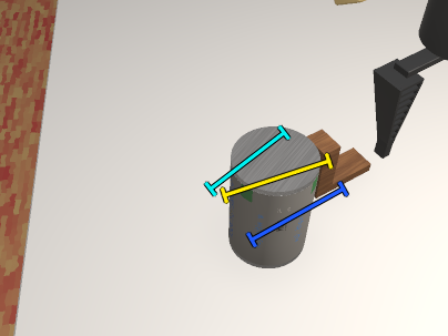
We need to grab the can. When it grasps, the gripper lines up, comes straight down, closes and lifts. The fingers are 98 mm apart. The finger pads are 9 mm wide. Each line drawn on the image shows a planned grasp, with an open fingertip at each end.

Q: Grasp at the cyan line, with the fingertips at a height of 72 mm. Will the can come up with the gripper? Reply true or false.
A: false
